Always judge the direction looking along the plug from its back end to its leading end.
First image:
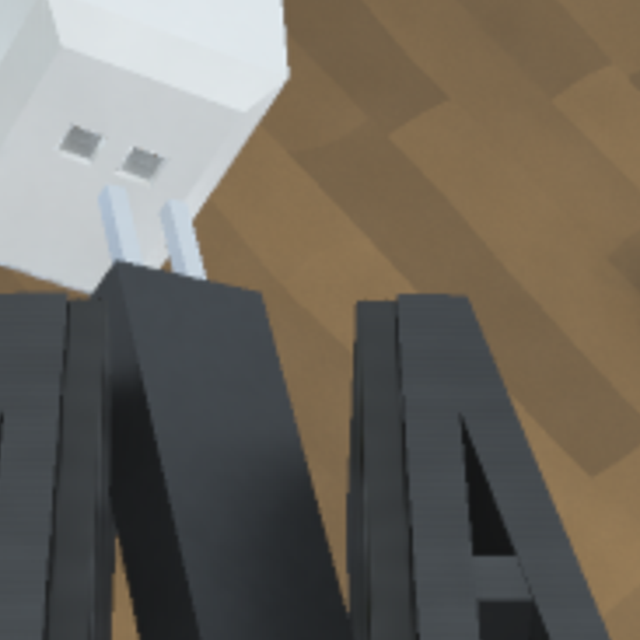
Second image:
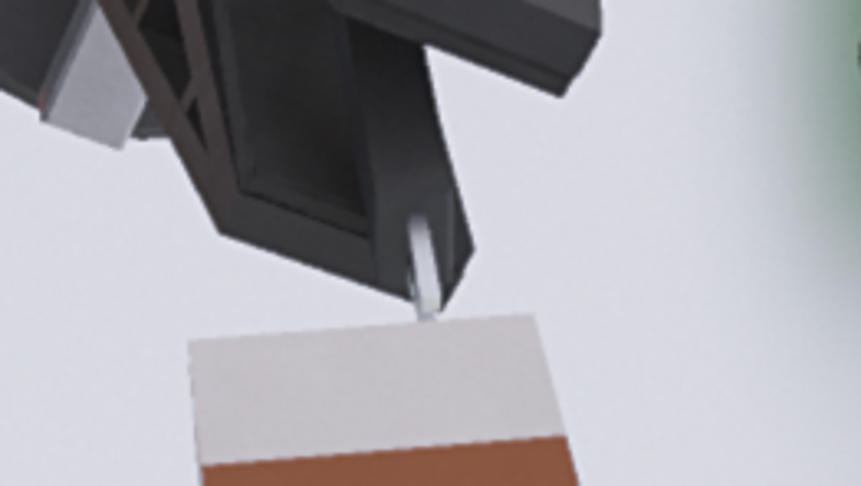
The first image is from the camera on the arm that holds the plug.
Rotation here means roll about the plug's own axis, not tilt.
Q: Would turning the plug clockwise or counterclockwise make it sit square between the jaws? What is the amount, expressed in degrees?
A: 29.1° counterclockwise
